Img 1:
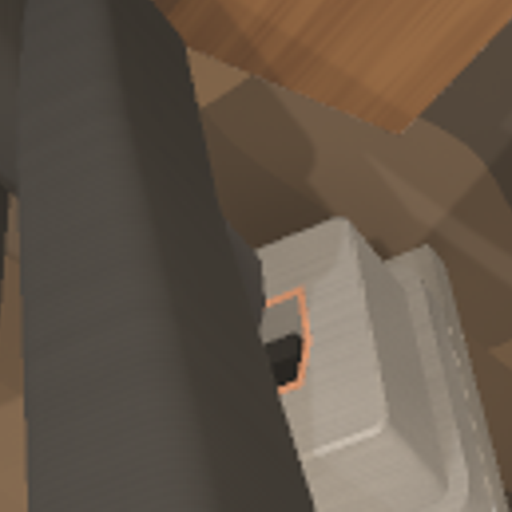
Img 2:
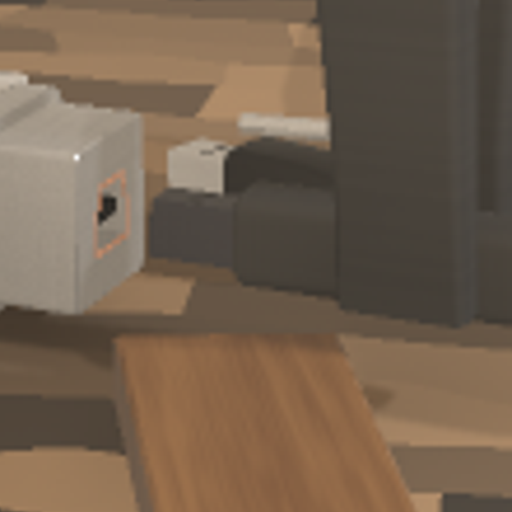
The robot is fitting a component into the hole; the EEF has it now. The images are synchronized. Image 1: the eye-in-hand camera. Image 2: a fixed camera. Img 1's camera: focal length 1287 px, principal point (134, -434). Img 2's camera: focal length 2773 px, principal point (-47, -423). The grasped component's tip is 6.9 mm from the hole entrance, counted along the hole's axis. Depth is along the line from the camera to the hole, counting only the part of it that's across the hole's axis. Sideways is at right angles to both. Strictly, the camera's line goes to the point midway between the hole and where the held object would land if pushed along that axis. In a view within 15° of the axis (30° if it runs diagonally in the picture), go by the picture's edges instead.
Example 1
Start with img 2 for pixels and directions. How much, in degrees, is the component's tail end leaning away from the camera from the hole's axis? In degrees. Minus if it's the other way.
0

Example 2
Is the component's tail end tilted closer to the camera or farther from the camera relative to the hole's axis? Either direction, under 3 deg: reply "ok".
ok

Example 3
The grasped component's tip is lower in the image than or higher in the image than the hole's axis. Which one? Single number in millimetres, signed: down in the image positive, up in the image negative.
0.1

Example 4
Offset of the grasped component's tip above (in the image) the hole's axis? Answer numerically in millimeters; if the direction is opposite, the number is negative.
-0.1
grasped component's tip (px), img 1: (229, 311)
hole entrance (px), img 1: (264, 349)
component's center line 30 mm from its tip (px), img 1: (57, 125)
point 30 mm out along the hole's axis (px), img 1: (100, 171)
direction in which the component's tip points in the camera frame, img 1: [0.52, 0.76, 0.39]
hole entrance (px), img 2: (111, 212)
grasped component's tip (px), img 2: (159, 219)
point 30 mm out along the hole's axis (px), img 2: (329, 243)
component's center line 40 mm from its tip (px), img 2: (459, 263)
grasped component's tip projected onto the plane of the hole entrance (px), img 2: (111, 212)
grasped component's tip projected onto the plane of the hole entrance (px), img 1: (264, 349)
